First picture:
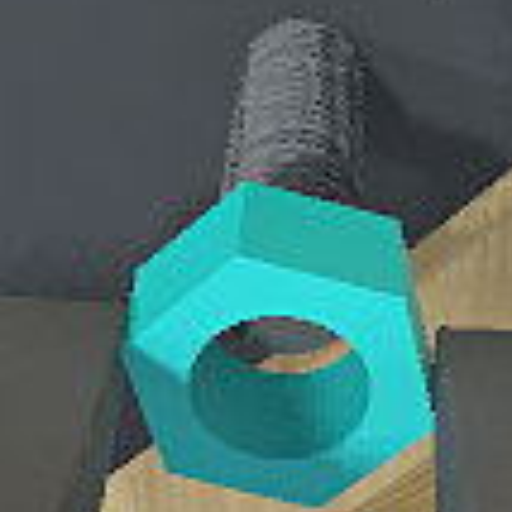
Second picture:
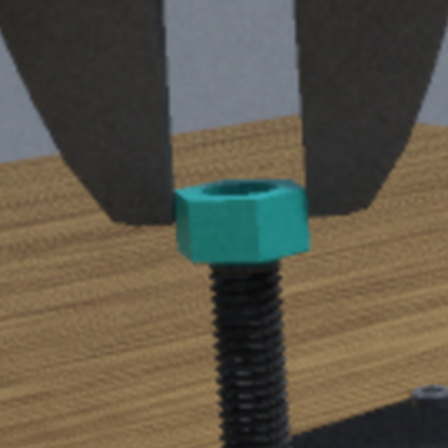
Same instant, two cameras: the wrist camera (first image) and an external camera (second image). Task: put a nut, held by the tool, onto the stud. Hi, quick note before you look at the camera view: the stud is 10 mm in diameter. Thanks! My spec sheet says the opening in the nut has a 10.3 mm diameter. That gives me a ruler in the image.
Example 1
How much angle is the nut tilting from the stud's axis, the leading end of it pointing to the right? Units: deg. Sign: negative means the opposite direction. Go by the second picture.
0

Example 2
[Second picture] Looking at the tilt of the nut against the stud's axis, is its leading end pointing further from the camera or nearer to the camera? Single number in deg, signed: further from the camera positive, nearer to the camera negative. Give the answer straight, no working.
0

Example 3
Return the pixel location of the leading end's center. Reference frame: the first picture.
(285, 306)

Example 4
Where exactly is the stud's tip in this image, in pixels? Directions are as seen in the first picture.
(285, 294)

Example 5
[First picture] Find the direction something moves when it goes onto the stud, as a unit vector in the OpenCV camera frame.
[0.05, -0.40, 0.92]

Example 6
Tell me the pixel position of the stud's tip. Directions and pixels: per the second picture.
(244, 261)

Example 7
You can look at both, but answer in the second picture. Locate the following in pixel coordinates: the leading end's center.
(243, 252)

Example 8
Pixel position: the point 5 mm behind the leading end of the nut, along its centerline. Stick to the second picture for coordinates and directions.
(241, 215)

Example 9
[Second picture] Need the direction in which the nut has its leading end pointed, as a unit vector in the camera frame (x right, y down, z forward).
[0.06, 0.97, 0.23]

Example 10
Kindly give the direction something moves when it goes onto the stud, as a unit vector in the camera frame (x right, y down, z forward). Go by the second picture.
[0.06, 0.97, 0.23]

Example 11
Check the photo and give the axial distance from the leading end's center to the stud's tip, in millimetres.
1.2

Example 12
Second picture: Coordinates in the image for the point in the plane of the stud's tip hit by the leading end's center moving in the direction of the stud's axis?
(244, 260)

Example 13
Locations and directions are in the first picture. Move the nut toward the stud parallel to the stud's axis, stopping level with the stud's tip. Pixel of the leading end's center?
(286, 295)
